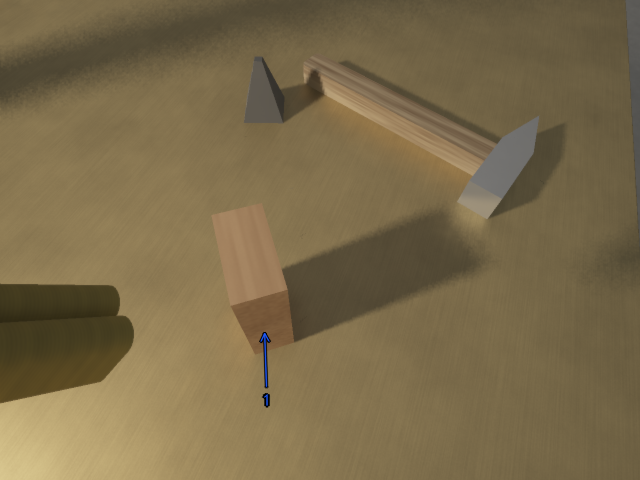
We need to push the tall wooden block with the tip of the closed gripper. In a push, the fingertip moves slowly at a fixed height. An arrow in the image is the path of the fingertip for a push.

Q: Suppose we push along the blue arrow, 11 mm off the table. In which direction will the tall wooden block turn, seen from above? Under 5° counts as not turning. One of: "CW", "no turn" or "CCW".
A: no turn

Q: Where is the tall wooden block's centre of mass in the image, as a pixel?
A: [258, 287]
